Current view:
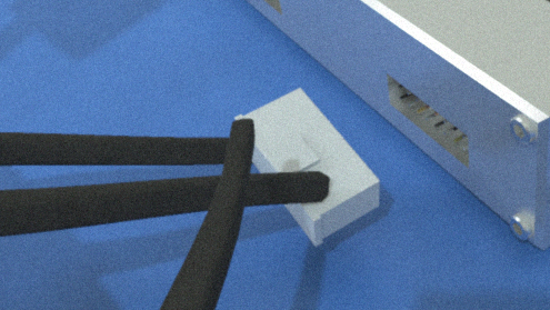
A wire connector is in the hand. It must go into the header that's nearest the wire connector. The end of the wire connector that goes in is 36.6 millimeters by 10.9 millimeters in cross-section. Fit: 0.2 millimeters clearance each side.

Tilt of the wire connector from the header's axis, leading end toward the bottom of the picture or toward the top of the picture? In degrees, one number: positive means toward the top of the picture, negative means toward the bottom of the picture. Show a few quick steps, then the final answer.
Leading end at [339, 144]
10 mm back along its center line: [306, 162]
If it were straight, that would be at [306, 161]
The difference has a component of 1.2 px toward the bottom of the picture
At about 3.93 px/mm, that's 1.2 / 3.93 = 0.3 mm
Its tail end leans asin(0.3 / 10) = 2° that way, so its leading end points toward the top of the picture
So: +2

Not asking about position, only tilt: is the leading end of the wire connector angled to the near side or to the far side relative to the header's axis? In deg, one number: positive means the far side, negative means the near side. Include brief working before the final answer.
Leading end at [339, 144]
10 mm back along its center line: [306, 162]
If it were straight, that would be at [306, 161]
The difference has a component of 0.1 px to the far side
At about 1.13 px/mm, that's 0.1 / 1.13 = 0.1 mm
Its tail end leans asin(0.1 / 10) = 1° that way, so its leading end points to the near side
So: -1

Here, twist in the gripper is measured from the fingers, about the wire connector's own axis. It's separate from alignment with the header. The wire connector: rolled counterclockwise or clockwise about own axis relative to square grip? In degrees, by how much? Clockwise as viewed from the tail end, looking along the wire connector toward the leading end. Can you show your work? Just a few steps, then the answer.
Across its leading end, its midline runs from [301, 100] to [380, 193]
Square in the fingers, that would run from [309, 129] to [374, 162]
So it's rolled about 32° clockwise
So: 32 deg clockwise

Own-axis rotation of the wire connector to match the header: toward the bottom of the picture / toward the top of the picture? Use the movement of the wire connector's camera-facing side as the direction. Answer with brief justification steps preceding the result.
Across its leading end, its midline runs from [301, 100] to [380, 193]
Matched to the header, that would run from [303, 112] to [379, 182]
So it's rolled about 13° toward the bottom of the picture
So: Up

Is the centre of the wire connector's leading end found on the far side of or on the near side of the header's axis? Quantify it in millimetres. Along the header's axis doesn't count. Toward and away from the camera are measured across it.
3.6 mm to the near side

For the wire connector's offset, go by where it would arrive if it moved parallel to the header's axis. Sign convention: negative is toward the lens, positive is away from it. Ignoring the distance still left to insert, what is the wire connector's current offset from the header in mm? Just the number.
-3.6

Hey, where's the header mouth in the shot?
[426, 118]

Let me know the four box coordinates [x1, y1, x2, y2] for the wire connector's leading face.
[300, 87, 380, 205]

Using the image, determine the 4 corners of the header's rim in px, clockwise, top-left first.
[386, 72], [467, 136], [469, 169], [390, 103]

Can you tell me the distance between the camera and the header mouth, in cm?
22.2 cm

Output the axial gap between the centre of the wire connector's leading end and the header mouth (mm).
27.4

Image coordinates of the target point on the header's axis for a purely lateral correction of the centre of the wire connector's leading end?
[342, 161]

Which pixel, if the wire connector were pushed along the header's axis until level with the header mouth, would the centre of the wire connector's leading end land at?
[424, 102]
